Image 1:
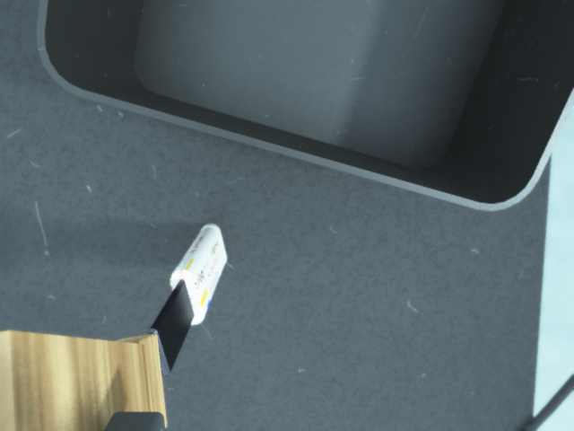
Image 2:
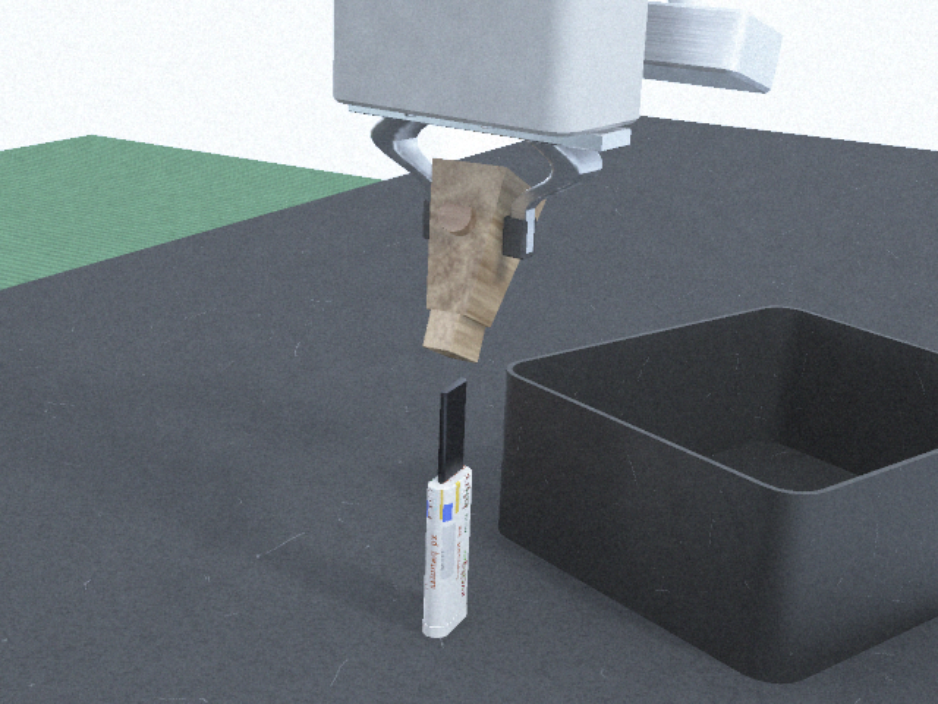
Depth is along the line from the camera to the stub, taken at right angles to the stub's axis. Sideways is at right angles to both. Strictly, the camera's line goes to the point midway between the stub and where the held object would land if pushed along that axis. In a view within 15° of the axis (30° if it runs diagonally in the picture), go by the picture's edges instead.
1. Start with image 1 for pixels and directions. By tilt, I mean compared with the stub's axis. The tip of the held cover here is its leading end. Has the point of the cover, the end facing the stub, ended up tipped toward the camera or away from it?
Away from it

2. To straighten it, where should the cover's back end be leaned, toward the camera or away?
It should be leaned away from the camera.

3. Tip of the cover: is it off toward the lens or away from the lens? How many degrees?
Away from the lens, 20°

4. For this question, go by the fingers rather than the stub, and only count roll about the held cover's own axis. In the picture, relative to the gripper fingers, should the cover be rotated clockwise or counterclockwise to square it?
It should be rotated clockwise.

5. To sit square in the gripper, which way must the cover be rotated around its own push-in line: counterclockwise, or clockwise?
It must be rotated clockwise, by 10 degrees.

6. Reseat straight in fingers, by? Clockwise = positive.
+10°

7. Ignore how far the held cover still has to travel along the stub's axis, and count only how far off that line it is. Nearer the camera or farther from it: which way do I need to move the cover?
Nearer the camera.

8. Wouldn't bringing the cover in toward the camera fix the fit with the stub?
Yes

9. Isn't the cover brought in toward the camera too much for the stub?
No

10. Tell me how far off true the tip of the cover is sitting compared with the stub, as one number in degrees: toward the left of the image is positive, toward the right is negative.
-15°

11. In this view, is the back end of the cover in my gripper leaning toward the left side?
Yes

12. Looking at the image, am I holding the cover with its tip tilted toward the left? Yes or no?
No
